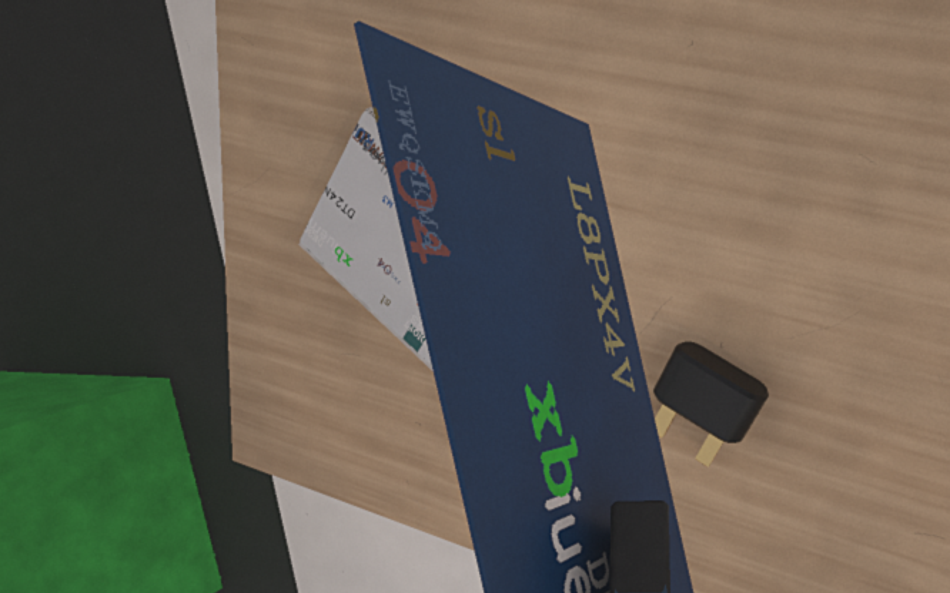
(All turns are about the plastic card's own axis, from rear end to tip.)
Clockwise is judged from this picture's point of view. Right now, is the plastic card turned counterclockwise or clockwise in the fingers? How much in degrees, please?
24° counterclockwise
